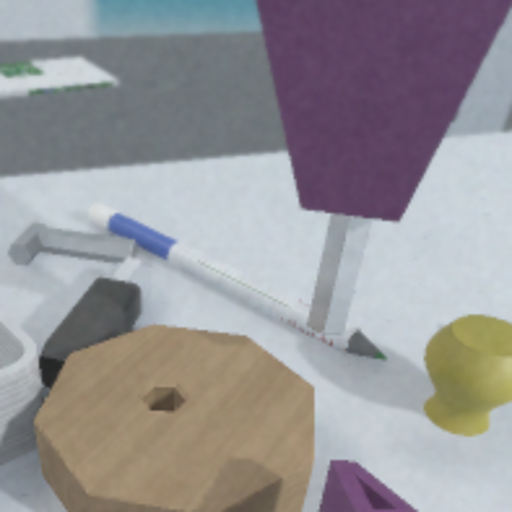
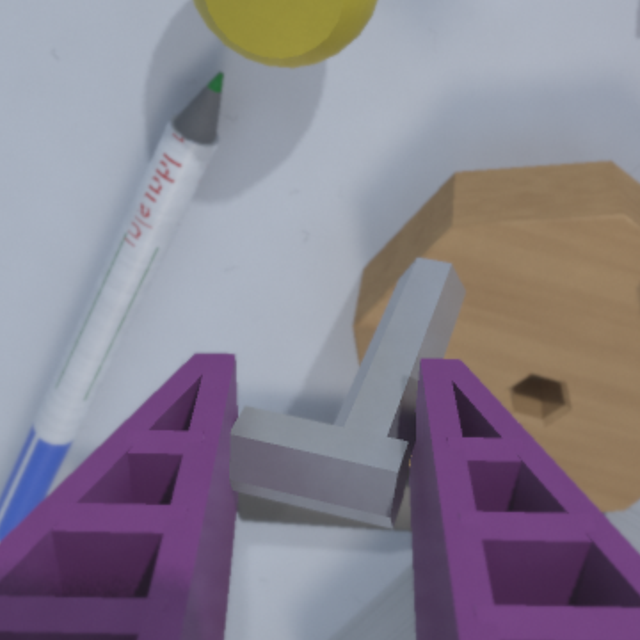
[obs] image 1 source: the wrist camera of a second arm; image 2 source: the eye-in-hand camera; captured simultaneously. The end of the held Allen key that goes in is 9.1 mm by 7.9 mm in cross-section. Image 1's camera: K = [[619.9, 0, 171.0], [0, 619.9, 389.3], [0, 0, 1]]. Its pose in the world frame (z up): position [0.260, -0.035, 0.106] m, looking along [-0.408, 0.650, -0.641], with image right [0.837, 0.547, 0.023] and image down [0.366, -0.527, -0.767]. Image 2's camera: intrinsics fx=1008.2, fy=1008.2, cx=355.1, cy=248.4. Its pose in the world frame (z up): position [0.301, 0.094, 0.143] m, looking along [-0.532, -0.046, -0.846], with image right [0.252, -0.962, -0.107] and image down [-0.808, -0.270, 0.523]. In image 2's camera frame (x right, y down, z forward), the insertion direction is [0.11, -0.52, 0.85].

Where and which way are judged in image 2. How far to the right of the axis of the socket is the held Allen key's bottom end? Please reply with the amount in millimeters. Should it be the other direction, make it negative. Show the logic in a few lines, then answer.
Leading end at (433, 283), socket at (537, 400)
Gap along the axis ≈ 14.4 mm
Pushed straight in, it lands at (437, 228)
Its miss has a component of 98.1 px to the left
Scale that way ≈ 6.64 px/mm
Offset = 98.1 / 6.64 = 14.8 mm
Answer: -14.8
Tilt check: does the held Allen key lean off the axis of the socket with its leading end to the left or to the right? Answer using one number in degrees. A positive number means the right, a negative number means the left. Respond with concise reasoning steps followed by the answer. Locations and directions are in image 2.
Leading end at (433, 283)
30 mm back along its center line: (375, 429)
If it were straight, that would be at (421, 437)
The difference has a component of 45.8 px to the left
At about 9.25 px/mm, that's 45.8 / 9.25 = 5.0 mm
Its rear end leans asin(5.0 / 30) = 10° that way, so its leading end points to the right
Answer: 10
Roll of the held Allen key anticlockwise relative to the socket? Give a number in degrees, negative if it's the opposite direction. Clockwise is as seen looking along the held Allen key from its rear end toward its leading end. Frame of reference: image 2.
13
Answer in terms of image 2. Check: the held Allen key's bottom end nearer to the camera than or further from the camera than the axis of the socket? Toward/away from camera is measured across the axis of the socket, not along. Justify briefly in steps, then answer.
Image 2: leading end at (433, 283), socket at (537, 400)
Image 1: leading end at (325, 328), socket at (163, 395)
Let g be the gap along the axis, d the offset away from image 2's camera, and s the offset to the right in image 2
s ≈ -14.8 mm
In image 2 it looks -16.0 mm out along the axis: 0.64 g + 0.76 d + 0.05 s = -16.0
In image 1 it looks 34.6 mm across the axis (right is positive): -0.97 d - 0.24 s = 34.6
Solving: g = 14.2 mm, d = -32.0 mm
Answer: nearer
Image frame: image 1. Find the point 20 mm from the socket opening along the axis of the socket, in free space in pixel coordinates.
(165, 320)
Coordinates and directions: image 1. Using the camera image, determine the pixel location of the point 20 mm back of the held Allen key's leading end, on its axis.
(347, 237)
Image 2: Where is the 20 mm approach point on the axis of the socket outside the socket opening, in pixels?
(543, 492)
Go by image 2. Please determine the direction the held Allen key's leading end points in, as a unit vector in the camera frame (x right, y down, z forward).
[0.27, -0.50, 0.82]
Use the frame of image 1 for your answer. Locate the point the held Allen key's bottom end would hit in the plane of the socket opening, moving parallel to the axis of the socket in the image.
(314, 380)
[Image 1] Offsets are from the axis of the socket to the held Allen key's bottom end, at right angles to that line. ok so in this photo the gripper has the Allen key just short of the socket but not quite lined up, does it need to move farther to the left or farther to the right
farther to the left
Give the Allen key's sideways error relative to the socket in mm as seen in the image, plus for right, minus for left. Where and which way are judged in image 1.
+33.1 mm
